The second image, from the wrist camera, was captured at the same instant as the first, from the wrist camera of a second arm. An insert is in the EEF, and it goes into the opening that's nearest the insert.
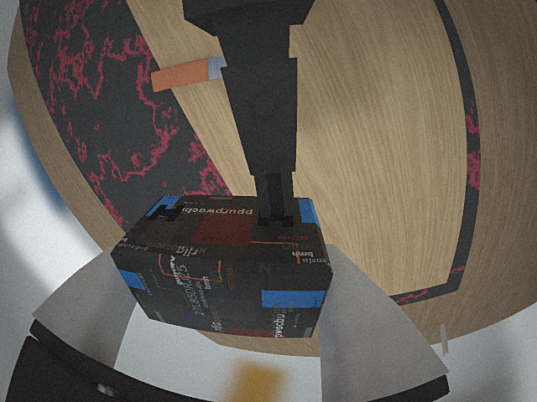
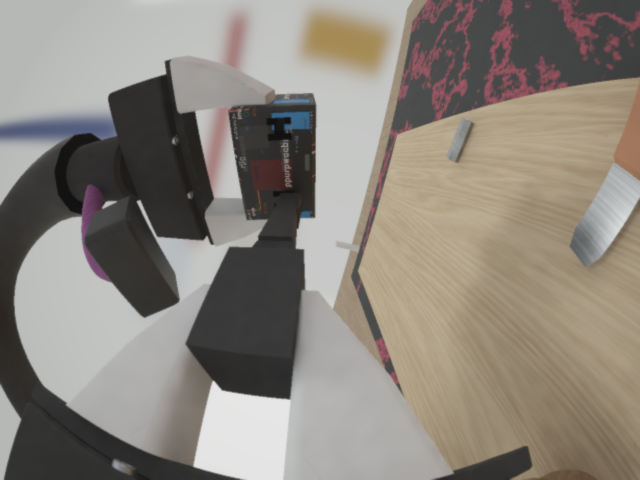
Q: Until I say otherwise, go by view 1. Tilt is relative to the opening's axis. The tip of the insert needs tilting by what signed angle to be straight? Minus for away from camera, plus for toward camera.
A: +6°
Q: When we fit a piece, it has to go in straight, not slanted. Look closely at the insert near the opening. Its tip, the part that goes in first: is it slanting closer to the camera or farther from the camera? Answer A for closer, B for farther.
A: B
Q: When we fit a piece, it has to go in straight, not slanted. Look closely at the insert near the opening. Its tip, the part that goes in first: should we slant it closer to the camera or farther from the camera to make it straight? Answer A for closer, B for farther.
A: A
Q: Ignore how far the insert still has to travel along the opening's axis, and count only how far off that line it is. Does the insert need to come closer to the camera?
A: Yes.
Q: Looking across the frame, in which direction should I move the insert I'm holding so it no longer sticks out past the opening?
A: To the left.
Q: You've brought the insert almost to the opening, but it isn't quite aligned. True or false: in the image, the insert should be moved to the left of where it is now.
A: True
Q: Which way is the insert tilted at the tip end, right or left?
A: Right
